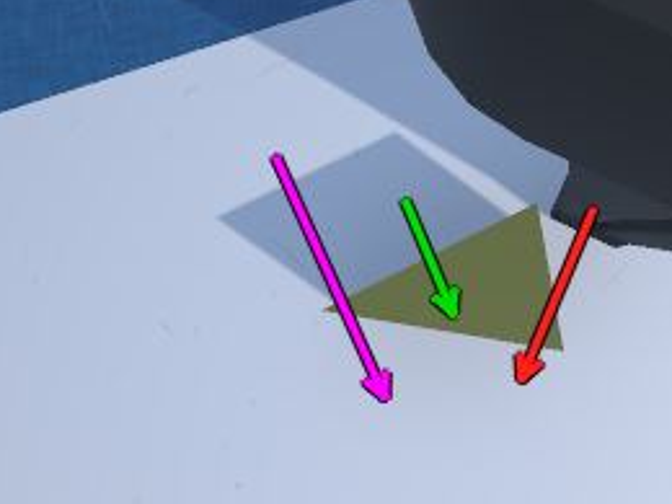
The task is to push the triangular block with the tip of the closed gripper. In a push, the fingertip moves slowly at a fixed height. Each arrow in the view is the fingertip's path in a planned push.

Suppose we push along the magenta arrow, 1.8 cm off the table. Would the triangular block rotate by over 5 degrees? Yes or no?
Yes
